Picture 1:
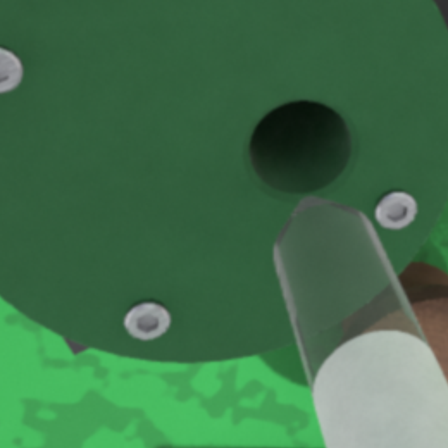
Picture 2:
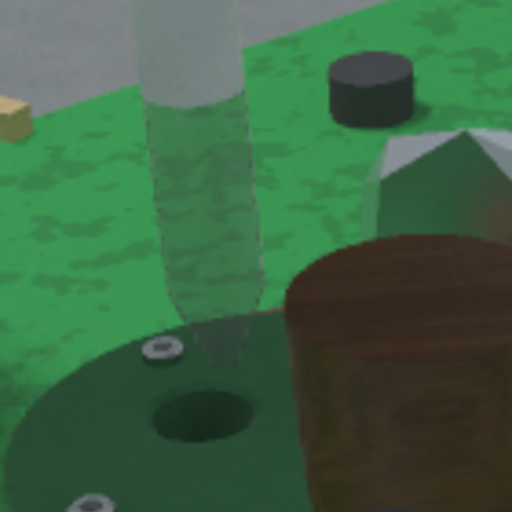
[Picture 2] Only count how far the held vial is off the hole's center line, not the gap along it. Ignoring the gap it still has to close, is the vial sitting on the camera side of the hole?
No

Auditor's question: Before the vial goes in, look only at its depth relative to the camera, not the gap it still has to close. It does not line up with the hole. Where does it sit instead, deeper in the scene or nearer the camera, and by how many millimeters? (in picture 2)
Deeper in the scene, 6.2 mm

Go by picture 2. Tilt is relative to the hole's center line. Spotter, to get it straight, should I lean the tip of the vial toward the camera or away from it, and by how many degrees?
Away from the camera, 2°

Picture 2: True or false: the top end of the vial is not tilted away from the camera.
False

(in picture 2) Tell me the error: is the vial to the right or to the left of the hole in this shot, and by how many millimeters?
To the right, 3.9 millimeters
